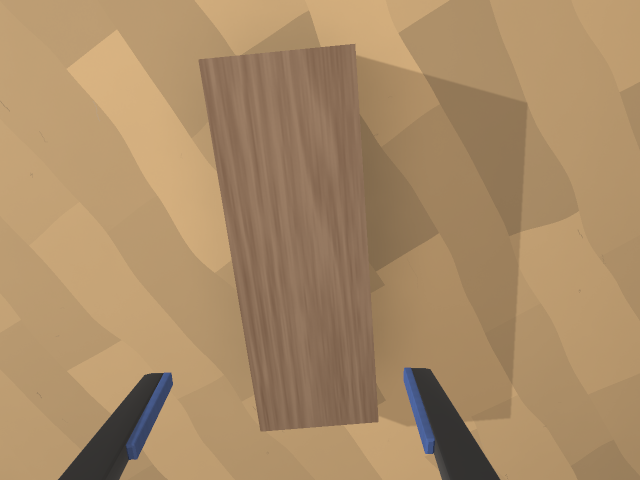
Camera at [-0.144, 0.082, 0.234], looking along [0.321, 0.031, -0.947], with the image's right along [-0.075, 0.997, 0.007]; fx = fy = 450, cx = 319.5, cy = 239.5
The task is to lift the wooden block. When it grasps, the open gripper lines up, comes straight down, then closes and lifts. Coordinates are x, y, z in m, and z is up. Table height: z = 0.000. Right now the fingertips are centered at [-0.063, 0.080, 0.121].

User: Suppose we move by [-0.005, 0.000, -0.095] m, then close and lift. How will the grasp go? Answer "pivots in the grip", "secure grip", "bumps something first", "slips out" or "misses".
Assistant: secure grip

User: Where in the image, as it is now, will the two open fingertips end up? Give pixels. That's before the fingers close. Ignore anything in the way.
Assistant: [230, 250] and [368, 248]

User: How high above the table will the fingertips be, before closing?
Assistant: 0.026 m
